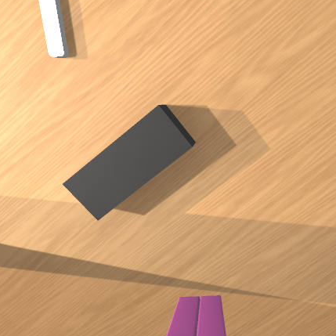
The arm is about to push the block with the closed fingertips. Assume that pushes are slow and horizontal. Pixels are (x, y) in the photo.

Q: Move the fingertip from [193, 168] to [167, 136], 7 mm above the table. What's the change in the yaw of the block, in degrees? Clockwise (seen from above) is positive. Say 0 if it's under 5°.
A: -28
